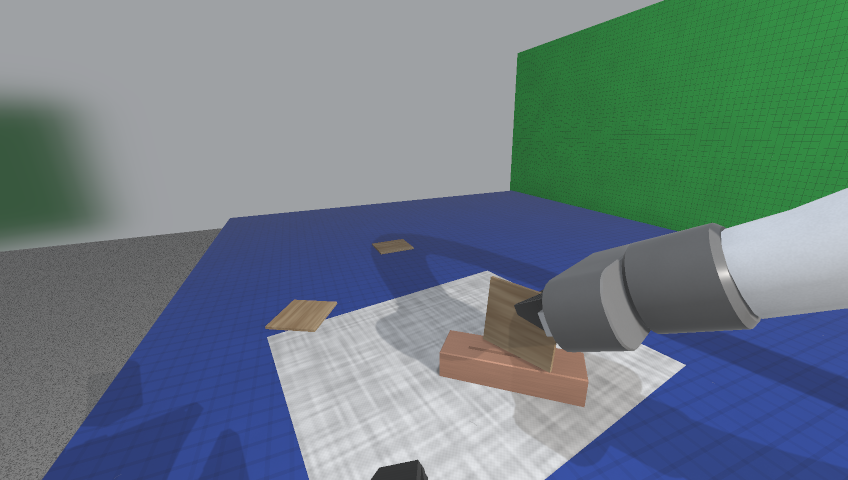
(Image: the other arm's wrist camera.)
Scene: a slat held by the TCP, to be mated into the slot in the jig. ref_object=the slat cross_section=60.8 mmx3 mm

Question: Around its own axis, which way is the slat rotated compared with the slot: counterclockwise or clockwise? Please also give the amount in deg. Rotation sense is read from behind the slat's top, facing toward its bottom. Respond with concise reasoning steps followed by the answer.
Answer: Across its bottom, its midline runs from (484, 338) to (550, 372)
Matched to the slot, that would run from (477, 345) to (554, 363)
So it's rolled about 28° clockwise
So: 28° clockwise

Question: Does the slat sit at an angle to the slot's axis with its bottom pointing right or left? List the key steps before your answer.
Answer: Bottom at (514, 354)
50 mm back along its center line: (523, 295)
If it were straight, that would be at (518, 298)
The difference has a component of 4.6 px right
At about 1.37 px/mm, that's 4.6 / 1.37 = 3.4 mm
Its top leans asin(3.4 / 50) = 4° that way, so its bottom points left
So: left

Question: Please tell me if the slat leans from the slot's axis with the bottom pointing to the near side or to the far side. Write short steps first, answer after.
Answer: If it were straight, the slat would be seen about 54° from end-on
It's seen about 61° from end-on
Its top leans 61 - 54 = 7° to the far side, so its bottom points to the near side
So: near side

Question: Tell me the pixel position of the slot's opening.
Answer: (505, 354)

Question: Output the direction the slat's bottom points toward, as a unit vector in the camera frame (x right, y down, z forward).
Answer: [-0.08, 0.97, 0.21]

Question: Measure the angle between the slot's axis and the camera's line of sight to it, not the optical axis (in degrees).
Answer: 54

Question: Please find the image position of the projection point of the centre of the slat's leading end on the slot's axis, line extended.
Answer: (506, 351)

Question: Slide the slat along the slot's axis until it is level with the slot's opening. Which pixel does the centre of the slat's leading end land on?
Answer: (514, 356)
